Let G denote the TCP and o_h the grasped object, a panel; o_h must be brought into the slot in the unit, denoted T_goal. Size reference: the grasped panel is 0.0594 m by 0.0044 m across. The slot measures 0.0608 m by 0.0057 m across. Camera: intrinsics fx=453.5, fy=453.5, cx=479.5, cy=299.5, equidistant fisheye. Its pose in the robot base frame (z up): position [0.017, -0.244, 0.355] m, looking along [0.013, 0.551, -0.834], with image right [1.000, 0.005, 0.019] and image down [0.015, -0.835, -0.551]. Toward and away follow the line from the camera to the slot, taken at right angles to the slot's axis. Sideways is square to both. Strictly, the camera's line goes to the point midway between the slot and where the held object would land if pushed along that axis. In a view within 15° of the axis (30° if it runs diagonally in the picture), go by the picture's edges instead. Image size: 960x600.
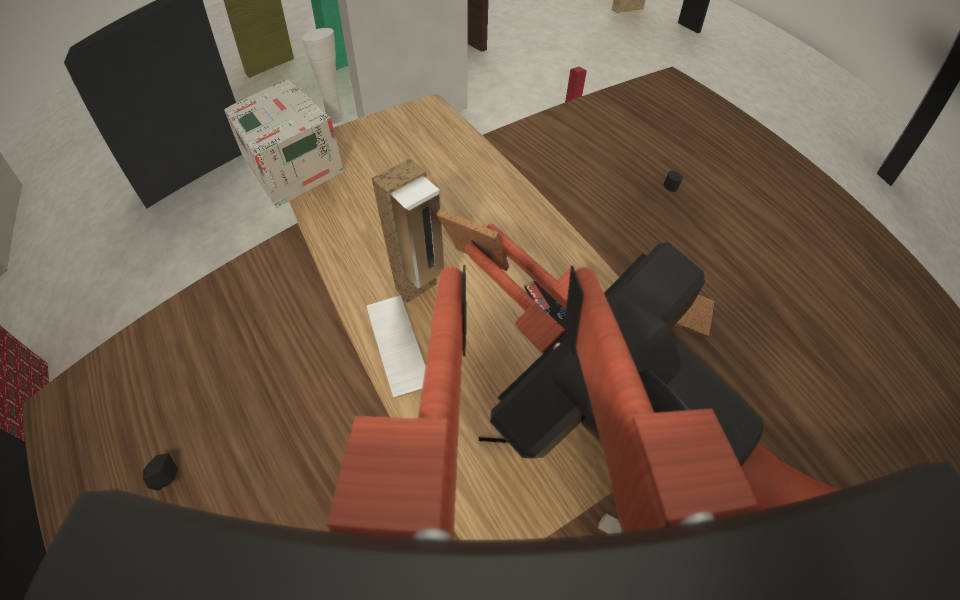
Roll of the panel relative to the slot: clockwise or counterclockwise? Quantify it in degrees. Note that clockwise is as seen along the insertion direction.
counterclockwise, 21°

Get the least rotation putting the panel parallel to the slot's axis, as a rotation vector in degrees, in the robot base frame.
[1, 1, -21]

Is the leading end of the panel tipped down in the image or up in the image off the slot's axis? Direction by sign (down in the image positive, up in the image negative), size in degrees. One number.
19

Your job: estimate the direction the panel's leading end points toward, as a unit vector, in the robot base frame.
[-0.88, 0.48, -0.02]

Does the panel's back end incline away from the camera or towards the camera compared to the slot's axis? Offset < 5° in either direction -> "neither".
away

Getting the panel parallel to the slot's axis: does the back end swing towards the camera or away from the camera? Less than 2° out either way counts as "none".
towards

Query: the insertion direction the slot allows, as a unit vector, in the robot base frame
[-0.64, 0.76, 0.00]
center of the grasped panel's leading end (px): (449, 231)
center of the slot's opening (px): (429, 239)
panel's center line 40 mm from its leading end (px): (501, 253)
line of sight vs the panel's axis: 67°
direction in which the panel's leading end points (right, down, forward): [-0.87, -0.40, 0.27]
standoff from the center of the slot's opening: 6.3 mm
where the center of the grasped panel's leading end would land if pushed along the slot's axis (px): (443, 225)
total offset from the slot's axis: 13.7 mm
